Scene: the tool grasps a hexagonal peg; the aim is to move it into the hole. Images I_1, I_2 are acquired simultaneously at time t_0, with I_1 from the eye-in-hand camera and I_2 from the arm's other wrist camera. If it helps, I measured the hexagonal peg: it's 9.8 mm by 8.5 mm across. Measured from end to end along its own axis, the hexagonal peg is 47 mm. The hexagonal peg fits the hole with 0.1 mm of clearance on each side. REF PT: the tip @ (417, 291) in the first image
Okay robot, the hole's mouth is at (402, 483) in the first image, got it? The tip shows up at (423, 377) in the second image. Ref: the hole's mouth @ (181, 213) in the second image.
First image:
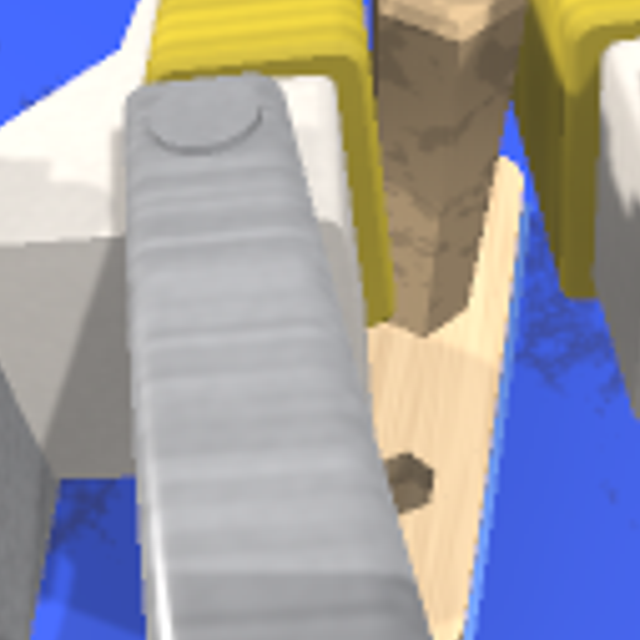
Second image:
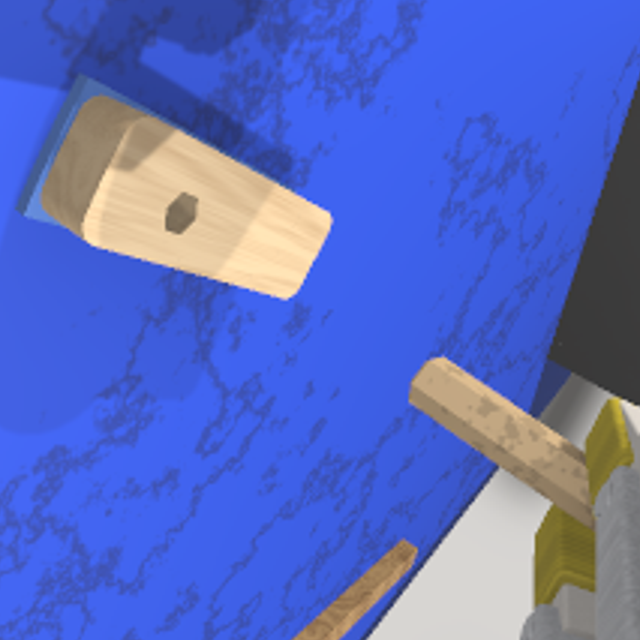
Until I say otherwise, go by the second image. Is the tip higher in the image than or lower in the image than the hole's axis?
Lower
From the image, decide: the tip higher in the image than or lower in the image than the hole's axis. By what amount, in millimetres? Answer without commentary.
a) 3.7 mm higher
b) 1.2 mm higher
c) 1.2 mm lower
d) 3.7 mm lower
d
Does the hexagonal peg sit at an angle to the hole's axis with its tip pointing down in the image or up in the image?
Up
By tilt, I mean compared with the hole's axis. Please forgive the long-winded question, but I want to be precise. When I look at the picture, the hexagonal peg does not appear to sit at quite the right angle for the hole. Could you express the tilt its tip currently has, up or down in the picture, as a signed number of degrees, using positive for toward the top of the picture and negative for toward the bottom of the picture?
+4°
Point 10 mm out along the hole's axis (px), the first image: (400, 464)
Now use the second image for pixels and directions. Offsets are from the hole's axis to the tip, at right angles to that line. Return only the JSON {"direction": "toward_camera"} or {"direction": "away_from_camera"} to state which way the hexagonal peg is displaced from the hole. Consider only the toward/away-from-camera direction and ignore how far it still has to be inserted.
{"direction": "away_from_camera"}
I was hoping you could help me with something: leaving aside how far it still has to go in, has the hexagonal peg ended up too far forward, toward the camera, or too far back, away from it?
back
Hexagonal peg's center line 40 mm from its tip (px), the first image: (442, 38)
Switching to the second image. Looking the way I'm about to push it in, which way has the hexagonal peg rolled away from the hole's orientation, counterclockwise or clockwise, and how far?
Counterclockwise, 15°.
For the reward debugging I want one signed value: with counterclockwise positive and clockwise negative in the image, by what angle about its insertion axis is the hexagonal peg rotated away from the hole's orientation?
15°
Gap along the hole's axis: 66.3 mm
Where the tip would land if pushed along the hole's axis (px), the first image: (430, 480)
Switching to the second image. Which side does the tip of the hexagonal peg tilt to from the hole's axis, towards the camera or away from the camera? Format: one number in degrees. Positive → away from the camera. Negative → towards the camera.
1
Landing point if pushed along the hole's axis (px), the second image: (176, 231)
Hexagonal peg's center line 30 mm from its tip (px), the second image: (567, 476)
